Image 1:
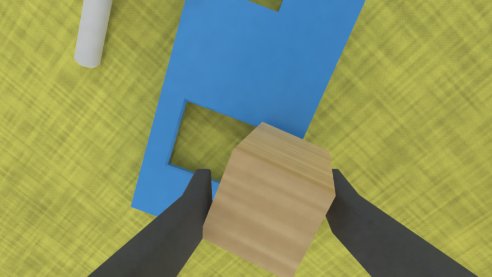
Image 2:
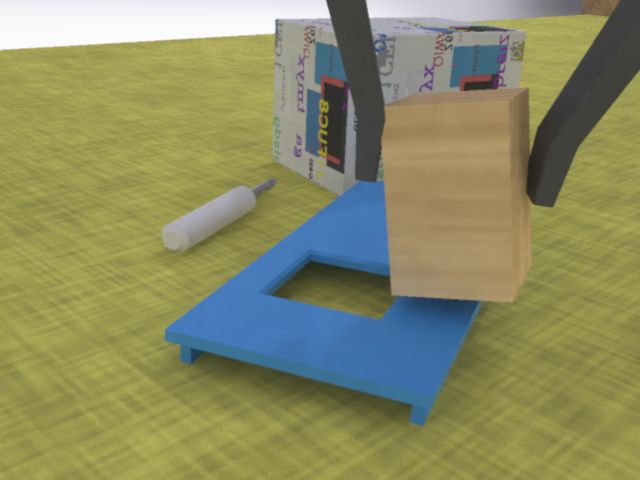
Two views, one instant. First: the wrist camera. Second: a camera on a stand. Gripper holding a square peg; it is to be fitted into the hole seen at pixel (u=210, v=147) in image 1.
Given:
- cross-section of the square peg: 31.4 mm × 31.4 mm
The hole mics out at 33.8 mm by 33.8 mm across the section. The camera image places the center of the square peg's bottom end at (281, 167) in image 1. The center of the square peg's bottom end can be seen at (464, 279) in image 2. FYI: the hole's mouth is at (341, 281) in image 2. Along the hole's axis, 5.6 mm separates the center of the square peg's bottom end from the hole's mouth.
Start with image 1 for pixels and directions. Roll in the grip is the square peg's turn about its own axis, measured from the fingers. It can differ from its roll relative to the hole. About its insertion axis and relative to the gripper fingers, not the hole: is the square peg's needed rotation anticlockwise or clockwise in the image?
anticlockwise
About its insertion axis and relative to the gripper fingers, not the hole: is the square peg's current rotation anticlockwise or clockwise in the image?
clockwise
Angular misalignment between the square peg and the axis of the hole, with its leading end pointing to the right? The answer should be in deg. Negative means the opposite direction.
9
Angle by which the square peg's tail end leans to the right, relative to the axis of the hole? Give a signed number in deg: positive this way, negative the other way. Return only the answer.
-9
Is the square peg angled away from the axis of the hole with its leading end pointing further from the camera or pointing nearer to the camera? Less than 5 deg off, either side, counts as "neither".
neither
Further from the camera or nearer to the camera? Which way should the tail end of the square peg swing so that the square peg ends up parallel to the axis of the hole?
Further
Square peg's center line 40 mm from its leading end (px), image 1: (267, 204)
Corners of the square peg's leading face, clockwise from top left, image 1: (262, 121), (329, 150), (299, 211), (237, 182)
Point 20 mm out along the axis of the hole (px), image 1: (200, 163)
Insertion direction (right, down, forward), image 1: [0.09, -0.32, 0.94]
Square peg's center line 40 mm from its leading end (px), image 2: (458, 133)
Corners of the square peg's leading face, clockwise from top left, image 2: (424, 259), (531, 263), (512, 302), (391, 295)
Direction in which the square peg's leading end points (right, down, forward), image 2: [0.09, 0.96, 0.26]
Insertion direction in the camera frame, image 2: [-0.04, 0.93, 0.36]
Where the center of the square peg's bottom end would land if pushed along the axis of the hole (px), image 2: (461, 297)
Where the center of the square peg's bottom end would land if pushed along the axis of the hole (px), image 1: (281, 162)
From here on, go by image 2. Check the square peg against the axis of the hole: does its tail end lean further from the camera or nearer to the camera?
Further
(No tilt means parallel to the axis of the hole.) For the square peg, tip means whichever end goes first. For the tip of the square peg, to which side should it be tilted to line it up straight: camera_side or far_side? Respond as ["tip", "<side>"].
["tip", "far_side"]
